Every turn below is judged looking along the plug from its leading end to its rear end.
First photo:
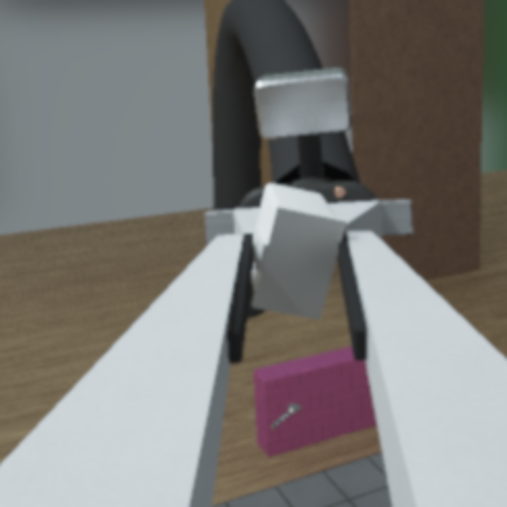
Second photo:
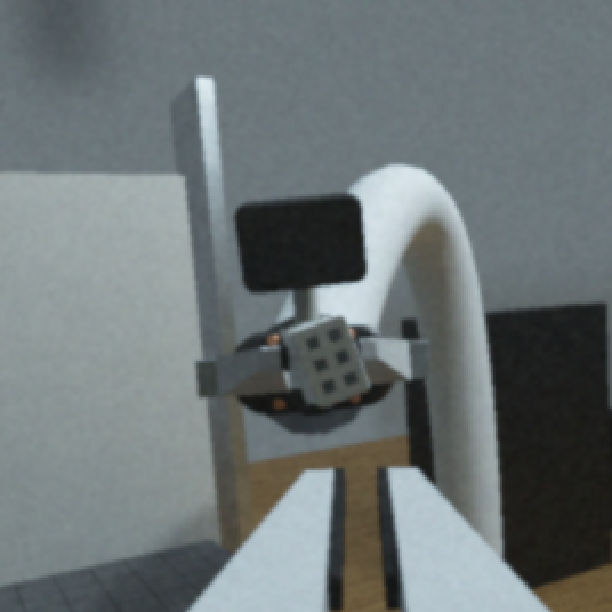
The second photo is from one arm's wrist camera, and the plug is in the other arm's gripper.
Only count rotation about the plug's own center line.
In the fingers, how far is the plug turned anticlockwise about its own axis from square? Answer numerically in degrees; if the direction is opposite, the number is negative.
15
